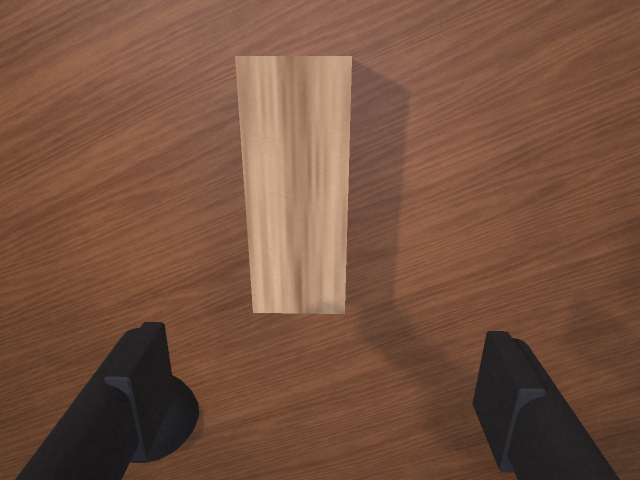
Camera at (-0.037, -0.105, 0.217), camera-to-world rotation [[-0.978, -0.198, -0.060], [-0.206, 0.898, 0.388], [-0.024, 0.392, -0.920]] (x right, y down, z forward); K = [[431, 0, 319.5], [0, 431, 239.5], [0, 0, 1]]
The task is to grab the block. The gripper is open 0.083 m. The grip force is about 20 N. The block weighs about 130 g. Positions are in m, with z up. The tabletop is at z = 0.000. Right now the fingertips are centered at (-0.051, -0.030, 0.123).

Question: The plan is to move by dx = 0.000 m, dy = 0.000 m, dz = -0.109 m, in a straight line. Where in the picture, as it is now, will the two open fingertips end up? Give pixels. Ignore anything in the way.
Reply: (244, 219) and (409, 223)

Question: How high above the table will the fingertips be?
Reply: 0.014 m

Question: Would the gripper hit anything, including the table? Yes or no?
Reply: No
